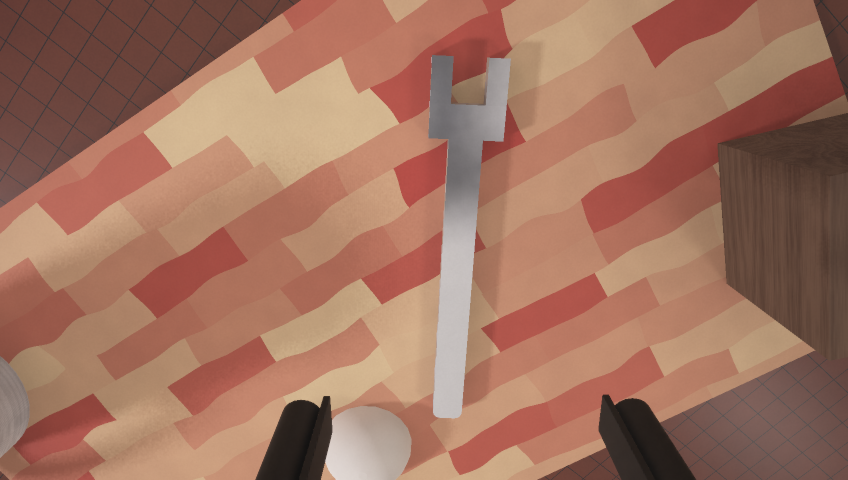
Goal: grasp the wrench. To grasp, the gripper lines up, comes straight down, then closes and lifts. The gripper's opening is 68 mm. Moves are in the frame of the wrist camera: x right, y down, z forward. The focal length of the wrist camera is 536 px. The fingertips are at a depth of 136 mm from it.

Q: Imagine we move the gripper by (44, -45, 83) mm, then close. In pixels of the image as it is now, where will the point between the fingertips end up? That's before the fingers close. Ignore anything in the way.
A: (556, 238)

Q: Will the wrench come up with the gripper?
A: No

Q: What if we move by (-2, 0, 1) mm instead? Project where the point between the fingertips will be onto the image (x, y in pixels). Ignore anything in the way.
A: (458, 410)

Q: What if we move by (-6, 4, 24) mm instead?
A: (438, 400)
